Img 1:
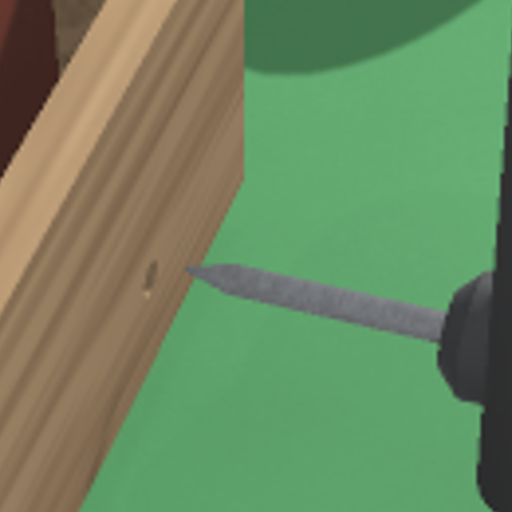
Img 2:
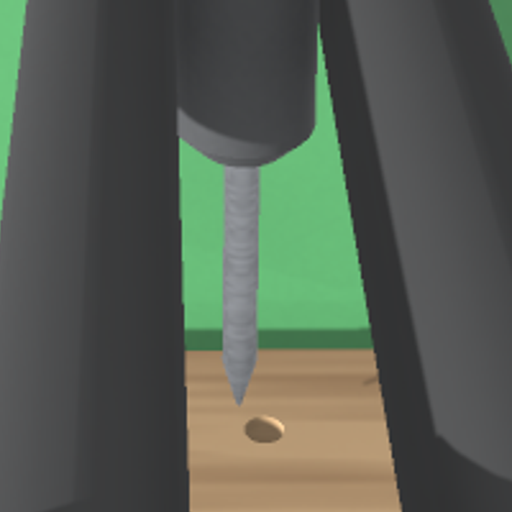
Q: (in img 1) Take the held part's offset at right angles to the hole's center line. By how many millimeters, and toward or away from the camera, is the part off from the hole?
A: 1.3 mm away from the camera.
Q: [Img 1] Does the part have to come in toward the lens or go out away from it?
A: in
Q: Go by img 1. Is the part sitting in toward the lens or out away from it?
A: out
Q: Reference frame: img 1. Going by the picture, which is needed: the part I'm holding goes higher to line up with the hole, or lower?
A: lower
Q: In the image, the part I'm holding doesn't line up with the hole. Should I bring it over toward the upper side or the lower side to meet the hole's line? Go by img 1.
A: lower
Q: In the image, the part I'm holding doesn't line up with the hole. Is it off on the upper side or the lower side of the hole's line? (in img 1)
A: upper
